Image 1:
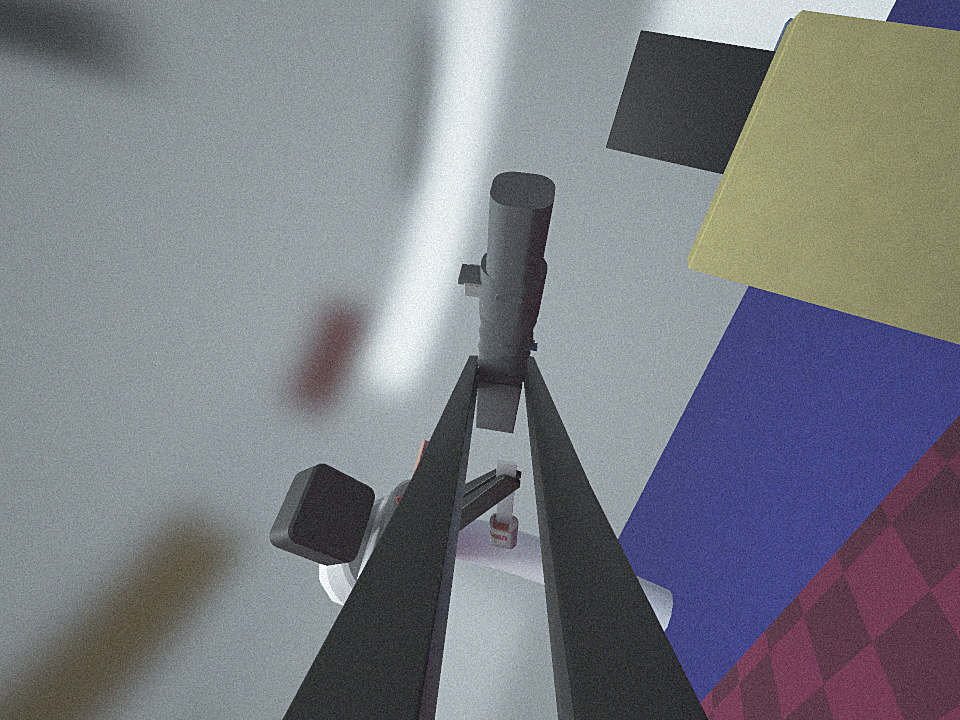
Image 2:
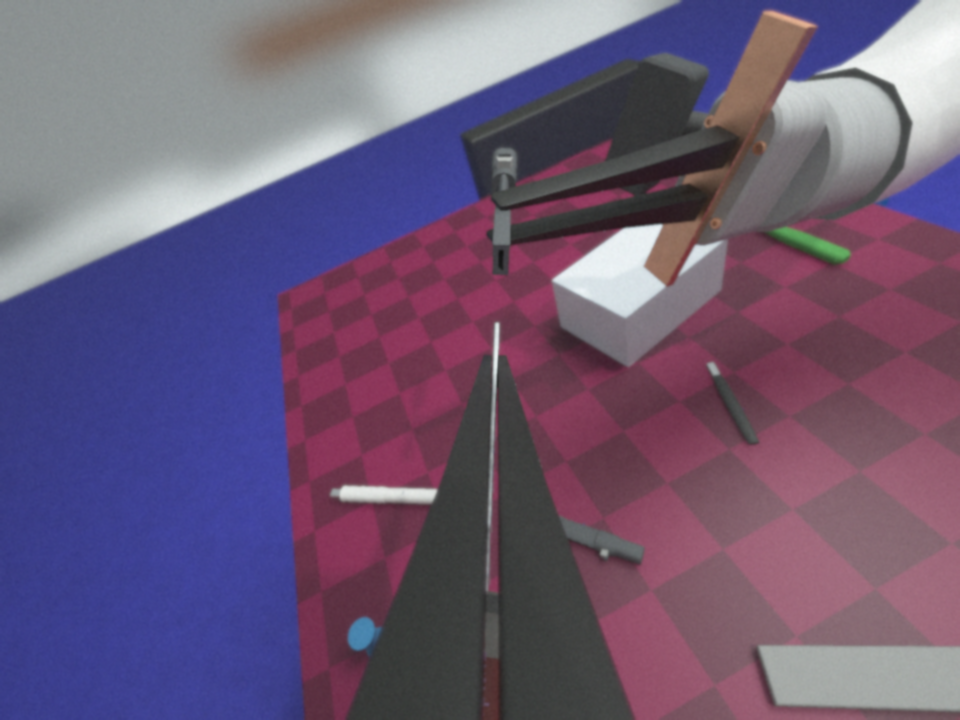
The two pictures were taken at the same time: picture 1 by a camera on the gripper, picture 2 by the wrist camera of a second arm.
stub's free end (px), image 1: (506, 462)
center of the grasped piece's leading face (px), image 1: (495, 423)
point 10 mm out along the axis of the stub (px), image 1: (507, 449)
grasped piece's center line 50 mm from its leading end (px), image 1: (509, 307)
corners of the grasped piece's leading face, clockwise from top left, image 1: (478, 413), (515, 418), (513, 434), (475, 428)
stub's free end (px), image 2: (496, 332)
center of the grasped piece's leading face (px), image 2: (500, 260)
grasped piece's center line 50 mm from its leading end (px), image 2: (503, 188)
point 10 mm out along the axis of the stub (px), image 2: (498, 307)
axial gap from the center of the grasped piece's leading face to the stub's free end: 27 mm
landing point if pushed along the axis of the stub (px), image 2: (498, 322)
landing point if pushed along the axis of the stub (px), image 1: (495, 461)
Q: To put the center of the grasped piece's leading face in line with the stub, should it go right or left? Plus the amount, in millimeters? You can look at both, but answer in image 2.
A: 0 mm
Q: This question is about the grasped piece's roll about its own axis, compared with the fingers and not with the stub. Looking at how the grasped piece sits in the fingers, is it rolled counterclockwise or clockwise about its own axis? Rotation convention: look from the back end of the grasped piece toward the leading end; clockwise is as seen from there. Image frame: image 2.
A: clockwise
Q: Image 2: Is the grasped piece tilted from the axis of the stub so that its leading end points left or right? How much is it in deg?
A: 0 deg
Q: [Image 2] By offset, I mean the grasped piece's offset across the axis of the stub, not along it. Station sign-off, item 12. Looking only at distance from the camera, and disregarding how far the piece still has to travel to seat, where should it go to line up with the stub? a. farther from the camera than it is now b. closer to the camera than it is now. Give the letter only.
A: a
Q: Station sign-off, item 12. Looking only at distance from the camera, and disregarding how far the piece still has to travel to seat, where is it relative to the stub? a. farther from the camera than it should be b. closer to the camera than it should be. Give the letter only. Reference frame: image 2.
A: b
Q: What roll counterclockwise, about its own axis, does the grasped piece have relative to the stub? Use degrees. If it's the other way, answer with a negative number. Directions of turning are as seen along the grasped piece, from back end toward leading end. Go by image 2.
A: 1
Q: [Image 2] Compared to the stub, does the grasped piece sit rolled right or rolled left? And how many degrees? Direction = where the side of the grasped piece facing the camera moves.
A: right, 1 deg
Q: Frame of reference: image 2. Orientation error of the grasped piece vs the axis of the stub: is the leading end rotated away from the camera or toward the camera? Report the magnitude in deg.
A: toward, 3 deg
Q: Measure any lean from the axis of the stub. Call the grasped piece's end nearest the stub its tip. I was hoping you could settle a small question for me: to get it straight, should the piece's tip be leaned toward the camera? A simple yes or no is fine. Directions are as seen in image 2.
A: No
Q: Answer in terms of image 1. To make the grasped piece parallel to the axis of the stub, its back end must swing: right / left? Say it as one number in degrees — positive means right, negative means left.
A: -3
